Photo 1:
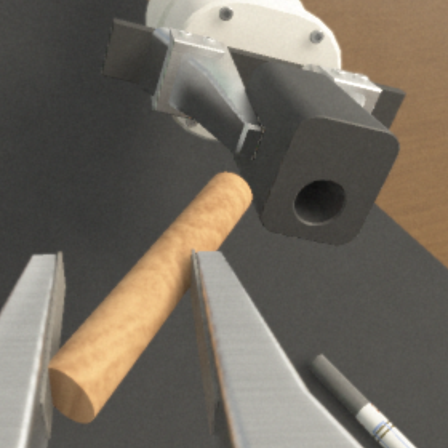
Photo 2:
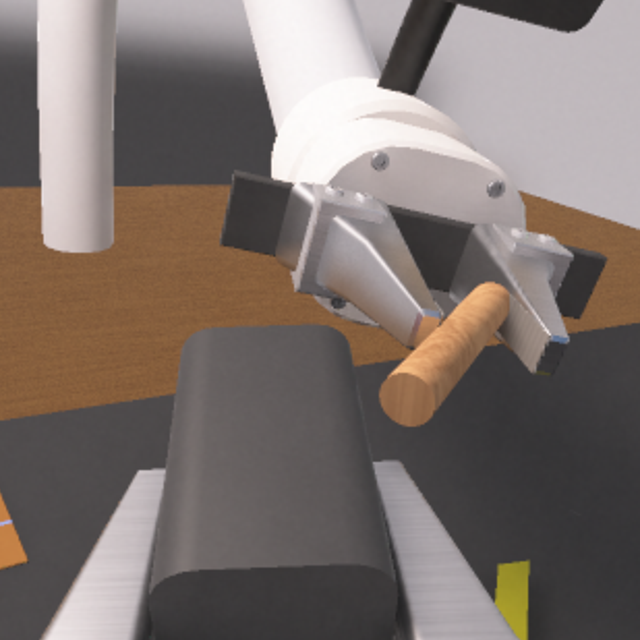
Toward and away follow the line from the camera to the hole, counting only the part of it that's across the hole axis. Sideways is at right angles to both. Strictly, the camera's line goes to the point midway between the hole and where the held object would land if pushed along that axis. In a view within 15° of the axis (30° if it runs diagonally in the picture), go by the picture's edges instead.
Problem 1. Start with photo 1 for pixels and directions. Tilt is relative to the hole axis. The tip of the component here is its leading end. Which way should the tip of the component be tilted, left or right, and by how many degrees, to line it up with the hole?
Left, 31 degrees
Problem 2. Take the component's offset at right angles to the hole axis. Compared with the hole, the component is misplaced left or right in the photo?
Left
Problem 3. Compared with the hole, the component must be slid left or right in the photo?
Right
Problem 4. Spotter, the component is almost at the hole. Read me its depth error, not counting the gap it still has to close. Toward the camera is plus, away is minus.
+16.8 mm
